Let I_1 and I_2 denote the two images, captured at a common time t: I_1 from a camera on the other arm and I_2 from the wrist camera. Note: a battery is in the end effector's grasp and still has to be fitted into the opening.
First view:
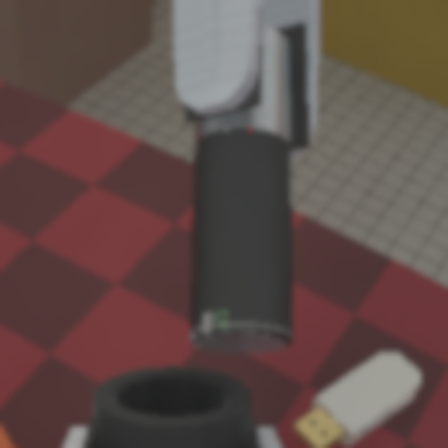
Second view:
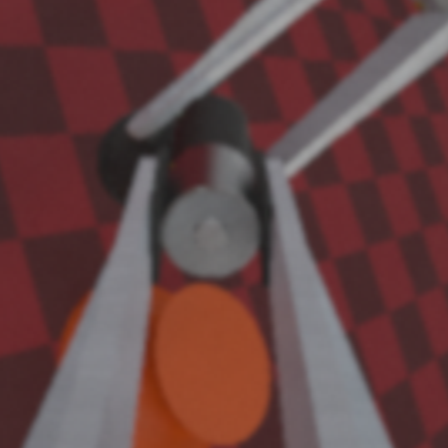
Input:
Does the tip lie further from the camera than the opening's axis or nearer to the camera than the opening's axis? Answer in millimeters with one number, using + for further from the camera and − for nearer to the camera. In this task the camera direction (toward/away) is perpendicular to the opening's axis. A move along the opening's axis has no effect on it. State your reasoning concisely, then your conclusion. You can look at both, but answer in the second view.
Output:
The second view: tip at x=211, y=128, opening at x=211, y=170
The first view: tip at x=240, y=344, opening at x=172, y=392
Let g be the gap along the axis, d the offset away from the second view's camera, and s the offset downward in the second view
s ≈ -12.2 mm
In the second view it looks -1.7 mm out along the axis: 0.45 g + 0.89 d + 0.05 s = -1.7
In the first view it looks 9.8 mm out along the axis: 0.93 g - 0.27 d + 0.26 s = 9.8
Solving: g = 11.9 mm, d = -7.2 mm
Answer: -7.2

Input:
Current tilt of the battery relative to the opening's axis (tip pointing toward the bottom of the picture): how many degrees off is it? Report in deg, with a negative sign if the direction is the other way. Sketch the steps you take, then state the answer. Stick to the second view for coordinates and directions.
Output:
Tip at x=211, y=128
50 mm back along its center line: x=211, y=196
If it were straight, that would be at x=306, y=132
The difference has a component of 72.4 px toward the bottom of the picture
At about 4.31 px/mm, that's 72.4 / 4.31 = 16.8 mm
Its rear end leans asin(16.8 / 50) = 20° that way, so its tip points toward the top of the picture
Answer: -20

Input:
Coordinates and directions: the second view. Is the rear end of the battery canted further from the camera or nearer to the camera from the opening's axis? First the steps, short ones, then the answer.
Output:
Tip at x=211, y=128
50 mm back along its center line: x=211, y=196
If it were straight, that would be at x=306, y=132
The difference has a component of 73.5 px nearer to the camera
At about 3.74 px/mm, that's 73.5 / 3.74 = 19.7 mm
Its rear end leans asin(19.7 / 50) = 23° that way, so its tip points further from the camera
Answer: Nearer
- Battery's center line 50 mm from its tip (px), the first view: x=242, y=122
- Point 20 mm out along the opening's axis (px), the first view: x=172, y=300
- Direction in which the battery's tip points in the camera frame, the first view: [-0.03, 0.99, -0.14]
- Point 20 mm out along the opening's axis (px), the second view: x=243, y=174
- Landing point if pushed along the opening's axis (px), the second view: x=193, y=127
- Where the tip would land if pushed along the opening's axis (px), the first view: x=238, y=398

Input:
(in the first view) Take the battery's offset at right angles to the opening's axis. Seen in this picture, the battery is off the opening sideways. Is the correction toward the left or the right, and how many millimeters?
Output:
Toward the left, 13.9 mm

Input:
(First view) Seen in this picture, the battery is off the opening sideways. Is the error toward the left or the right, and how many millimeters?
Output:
Toward the right, 13.9 mm

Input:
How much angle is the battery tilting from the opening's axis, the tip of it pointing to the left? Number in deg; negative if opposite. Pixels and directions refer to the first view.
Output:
1
